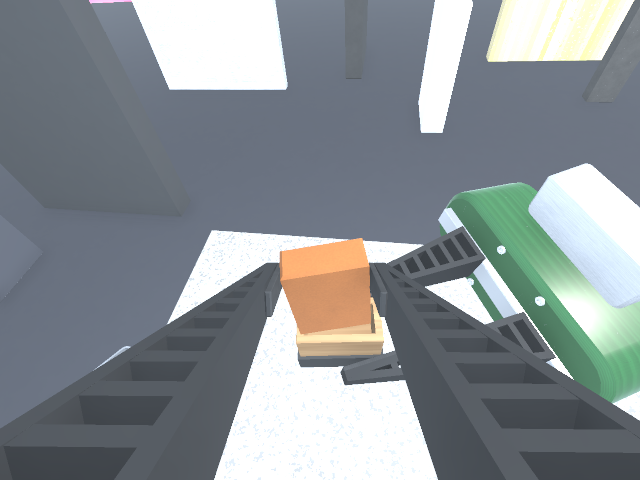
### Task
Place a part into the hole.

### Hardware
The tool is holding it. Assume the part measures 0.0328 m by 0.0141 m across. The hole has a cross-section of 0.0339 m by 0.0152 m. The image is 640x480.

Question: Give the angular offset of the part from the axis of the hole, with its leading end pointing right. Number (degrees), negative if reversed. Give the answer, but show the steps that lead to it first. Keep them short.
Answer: Leading end at (334, 316)
30 mm back along its center line: (326, 280)
If it were straight, that would be at (332, 286)
The difference has a component of 4.9 px left
At about 2.46 px/mm, that's 4.9 / 2.46 = 2.0 mm
Its rear end leans asin(2.0 / 30) = 4° that way, so its leading end points right
Answer: 4
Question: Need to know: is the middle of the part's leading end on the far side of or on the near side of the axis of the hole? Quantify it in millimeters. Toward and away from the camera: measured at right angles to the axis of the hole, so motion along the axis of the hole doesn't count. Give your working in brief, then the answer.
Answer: Leading end at (334, 316), hole at (338, 319)
Gap along the axis ≈ 2.6 mm
Pushed straight in, it lands at (334, 318)
Its miss has a component of 0.7 px to the far side
Scale that way ≈ 1.96 px/mm
Offset = 0.7 / 1.96 = 0.4 mm
Answer: 0.4 mm to the far side
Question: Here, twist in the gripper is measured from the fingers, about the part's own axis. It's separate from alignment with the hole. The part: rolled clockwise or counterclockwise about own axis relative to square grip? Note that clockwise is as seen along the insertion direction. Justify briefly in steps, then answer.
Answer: Across its leading end, its midline runs from (302, 321) to (365, 311)
Square in the fingers, that would run from (302, 318) to (366, 314)
So it's rolled about 7° counterclockwise
Answer: counterclockwise
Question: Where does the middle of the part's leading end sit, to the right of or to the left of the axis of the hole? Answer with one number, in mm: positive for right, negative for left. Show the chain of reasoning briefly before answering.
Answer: Leading end at (334, 316), hole at (338, 319)
Gap along the axis ≈ 2.6 mm
Pushed straight in, it lands at (334, 318)
Its miss has a component of 4.7 px left
Scale that way ≈ 2.07 px/mm
Offset = 4.7 / 2.07 = 2.3 mm
Answer: -2.3
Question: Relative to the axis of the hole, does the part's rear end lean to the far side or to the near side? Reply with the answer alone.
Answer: far side
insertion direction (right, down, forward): [0.06, 0.59, 0.80]
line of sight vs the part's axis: 29°
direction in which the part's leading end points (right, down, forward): [0.13, 0.66, 0.74]
